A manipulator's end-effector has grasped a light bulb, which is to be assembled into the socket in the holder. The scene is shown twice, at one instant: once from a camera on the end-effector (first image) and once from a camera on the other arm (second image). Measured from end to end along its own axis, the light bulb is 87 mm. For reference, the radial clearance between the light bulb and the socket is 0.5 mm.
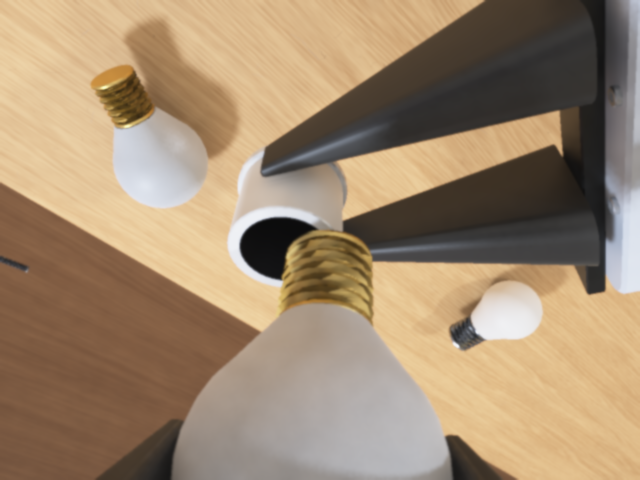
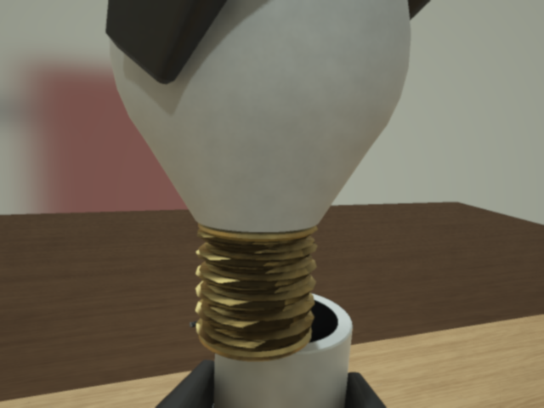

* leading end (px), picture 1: (329, 258)
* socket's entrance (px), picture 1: (284, 250)
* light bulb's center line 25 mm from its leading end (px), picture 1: (323, 330)
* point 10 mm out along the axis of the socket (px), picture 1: (281, 276)
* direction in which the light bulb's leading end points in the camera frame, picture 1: [0.07, -0.72, 0.69]
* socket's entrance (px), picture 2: (284, 315)
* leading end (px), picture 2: (254, 333)
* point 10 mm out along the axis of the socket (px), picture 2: (286, 277)
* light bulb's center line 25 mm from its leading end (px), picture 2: (257, 223)
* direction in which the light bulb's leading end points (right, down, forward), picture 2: [-0.03, 0.99, 0.16]
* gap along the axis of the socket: 1.0 mm
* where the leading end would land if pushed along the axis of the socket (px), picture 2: (254, 337)
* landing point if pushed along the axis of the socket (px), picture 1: (329, 255)
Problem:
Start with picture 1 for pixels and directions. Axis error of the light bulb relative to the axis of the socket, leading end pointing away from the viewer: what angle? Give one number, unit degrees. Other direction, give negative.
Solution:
-3
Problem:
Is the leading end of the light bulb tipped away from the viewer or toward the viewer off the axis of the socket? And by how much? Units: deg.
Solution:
toward, 3°
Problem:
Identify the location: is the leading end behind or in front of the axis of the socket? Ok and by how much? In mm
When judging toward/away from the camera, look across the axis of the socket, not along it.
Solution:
behind, 0.3 mm
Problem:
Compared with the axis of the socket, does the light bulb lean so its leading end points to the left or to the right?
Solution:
right
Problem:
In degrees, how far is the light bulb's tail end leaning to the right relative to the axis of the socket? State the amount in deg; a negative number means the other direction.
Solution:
-2
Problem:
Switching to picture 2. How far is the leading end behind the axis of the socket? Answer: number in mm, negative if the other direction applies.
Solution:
-11.5
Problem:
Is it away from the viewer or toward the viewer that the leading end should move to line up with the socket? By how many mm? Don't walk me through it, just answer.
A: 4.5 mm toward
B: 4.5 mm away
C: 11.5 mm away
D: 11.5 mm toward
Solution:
C
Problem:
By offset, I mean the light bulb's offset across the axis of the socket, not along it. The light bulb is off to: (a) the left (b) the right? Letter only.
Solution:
a
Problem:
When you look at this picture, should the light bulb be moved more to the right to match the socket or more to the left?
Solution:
right
